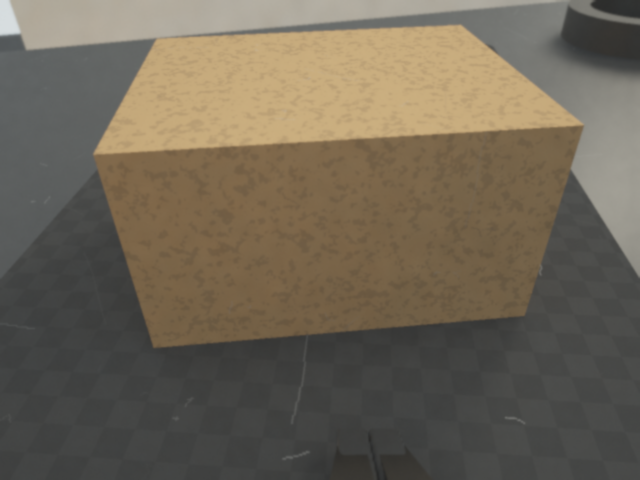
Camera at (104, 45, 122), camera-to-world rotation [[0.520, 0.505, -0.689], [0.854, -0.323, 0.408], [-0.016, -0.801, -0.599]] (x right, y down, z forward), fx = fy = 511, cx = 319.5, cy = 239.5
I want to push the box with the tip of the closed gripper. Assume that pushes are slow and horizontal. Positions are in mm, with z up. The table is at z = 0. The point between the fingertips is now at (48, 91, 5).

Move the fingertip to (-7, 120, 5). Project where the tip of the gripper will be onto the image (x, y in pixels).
(343, 278)

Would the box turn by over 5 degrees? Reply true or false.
false
